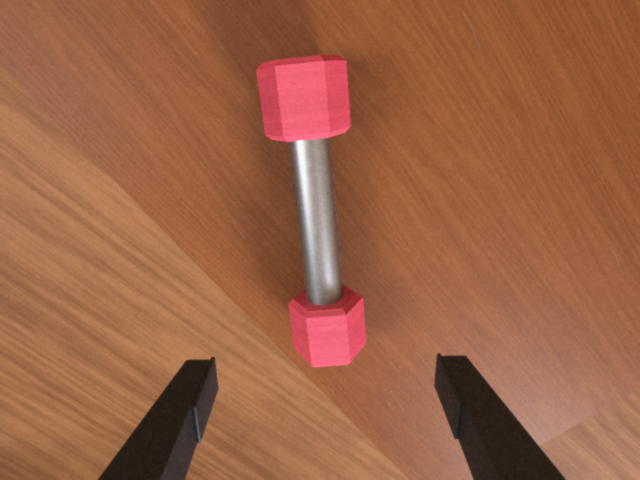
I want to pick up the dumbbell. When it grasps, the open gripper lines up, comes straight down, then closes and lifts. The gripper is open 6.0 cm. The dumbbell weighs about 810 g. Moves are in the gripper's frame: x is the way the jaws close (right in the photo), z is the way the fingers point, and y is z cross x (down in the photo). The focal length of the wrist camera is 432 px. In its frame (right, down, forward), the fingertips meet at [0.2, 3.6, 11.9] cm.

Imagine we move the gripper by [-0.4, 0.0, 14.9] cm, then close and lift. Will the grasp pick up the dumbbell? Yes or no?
Yes

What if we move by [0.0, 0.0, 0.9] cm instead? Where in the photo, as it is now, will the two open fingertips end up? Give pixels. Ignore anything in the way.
[223, 354] and [427, 350]

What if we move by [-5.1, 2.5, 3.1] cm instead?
[100, 380] and [266, 377]

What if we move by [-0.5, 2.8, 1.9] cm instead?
[222, 406] and [399, 403]

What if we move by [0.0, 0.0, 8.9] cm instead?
[259, 254] and [387, 252]

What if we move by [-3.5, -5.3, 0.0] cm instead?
[45, 185] and [300, 181]

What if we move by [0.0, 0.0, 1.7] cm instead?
[229, 338] and [421, 335]

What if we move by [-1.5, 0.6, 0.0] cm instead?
[164, 392] and [379, 388]

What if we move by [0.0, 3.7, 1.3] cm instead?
[236, 441] and [417, 438]
